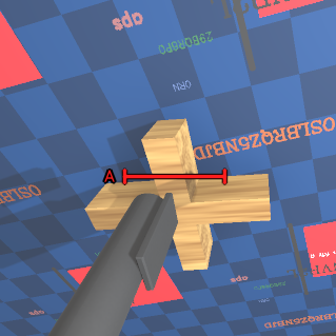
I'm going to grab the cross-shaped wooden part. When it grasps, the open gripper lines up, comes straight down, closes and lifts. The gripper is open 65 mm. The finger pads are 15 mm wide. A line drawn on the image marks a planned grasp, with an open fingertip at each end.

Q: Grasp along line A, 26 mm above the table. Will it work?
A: Yes.
